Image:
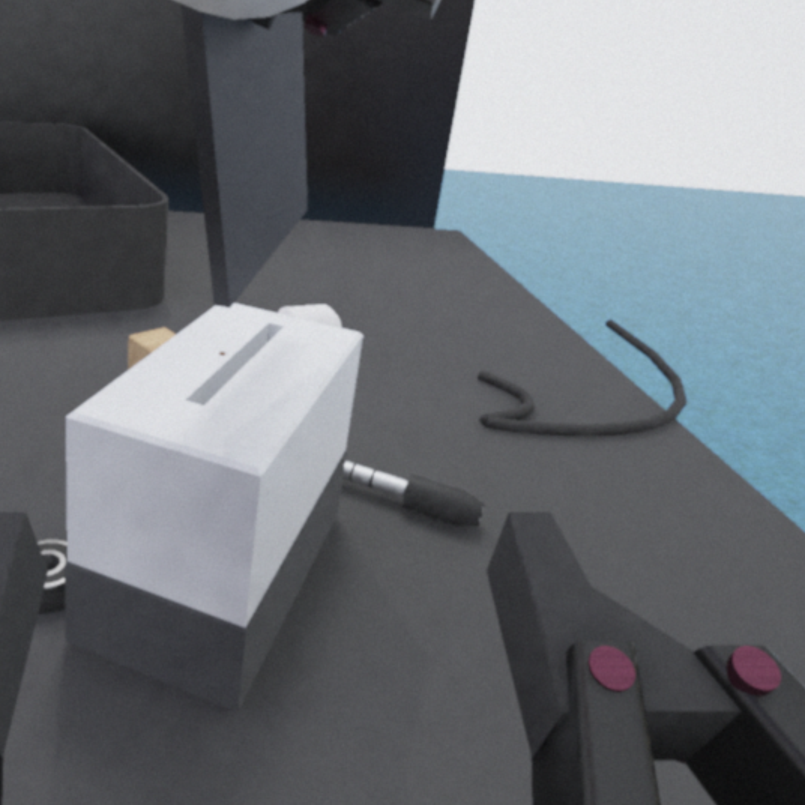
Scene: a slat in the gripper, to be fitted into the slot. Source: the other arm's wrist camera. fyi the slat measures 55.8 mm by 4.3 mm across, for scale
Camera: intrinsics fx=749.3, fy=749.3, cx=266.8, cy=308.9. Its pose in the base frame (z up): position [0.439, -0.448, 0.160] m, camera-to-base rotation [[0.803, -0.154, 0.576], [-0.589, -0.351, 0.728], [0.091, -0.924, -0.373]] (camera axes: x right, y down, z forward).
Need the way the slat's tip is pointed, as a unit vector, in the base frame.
[0.23, 0.07, -0.97]
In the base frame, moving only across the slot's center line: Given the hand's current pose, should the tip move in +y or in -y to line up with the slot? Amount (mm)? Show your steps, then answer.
Move right ≈ -4.2 mm, along [0.80, -0.60, 0.00]
Move away from the camera ≈ -5.5 mm, along [0.60, 0.80, 0.00]
y: -4.2 × -0.6 + -5.5 × 0.8 = -1.9 mm
So: -y, 1.9 mm
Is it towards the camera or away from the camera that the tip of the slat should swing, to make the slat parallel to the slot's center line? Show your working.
If it were straight, the slat would be seen about 72° from end-on
It's seen about 61° from end-on
Its tail end leans 72 - 61 = 11° towards the camera, so its tip points away from the camera
So: Towards
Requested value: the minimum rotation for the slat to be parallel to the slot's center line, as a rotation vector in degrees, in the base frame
[-4, 13, 0]
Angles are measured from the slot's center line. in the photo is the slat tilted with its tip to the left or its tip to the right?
right
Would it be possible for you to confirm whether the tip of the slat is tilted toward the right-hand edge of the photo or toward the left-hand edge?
It is tilted toward the right-hand edge.
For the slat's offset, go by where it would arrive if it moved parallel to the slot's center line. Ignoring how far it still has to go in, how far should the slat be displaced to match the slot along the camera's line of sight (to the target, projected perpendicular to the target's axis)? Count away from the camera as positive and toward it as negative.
-5.5 mm
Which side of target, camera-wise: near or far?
Far.
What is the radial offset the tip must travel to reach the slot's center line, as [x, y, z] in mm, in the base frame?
[-6.7, -1.8, 0.0]
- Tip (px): [265, 253]
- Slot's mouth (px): [240, 358]
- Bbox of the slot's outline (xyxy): [184, 322, 284, 405]
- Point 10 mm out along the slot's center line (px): [243, 325]
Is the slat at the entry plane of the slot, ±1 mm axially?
No
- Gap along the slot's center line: 29.2 mm
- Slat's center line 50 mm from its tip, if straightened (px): [284, 57]
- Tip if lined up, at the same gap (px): [249, 258]
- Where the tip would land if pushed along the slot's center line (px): [256, 351]
